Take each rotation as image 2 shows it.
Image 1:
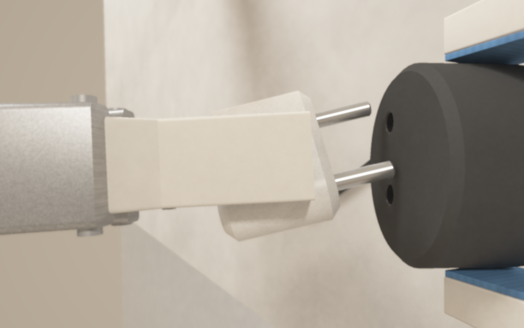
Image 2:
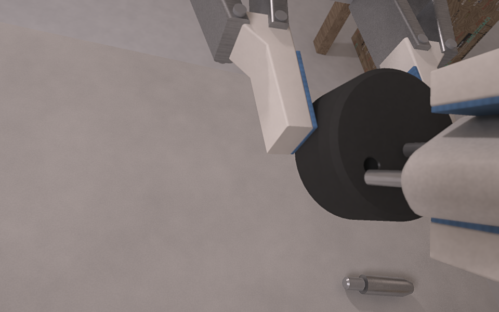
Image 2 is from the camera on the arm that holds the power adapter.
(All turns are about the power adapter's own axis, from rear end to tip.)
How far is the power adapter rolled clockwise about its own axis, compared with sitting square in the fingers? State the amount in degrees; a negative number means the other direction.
-25
